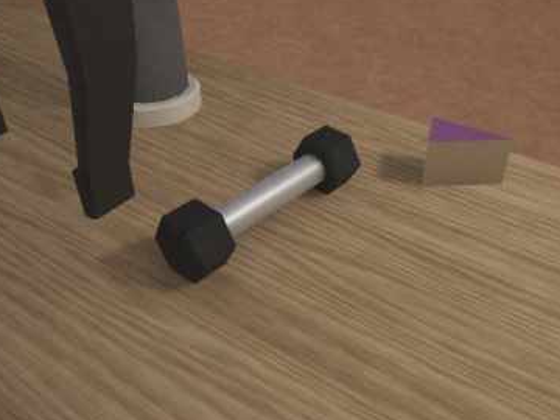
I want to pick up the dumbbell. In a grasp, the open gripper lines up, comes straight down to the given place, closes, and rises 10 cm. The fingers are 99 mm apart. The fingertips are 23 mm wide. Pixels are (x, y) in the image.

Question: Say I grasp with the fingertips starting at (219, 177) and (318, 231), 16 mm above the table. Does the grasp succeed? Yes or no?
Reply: Yes
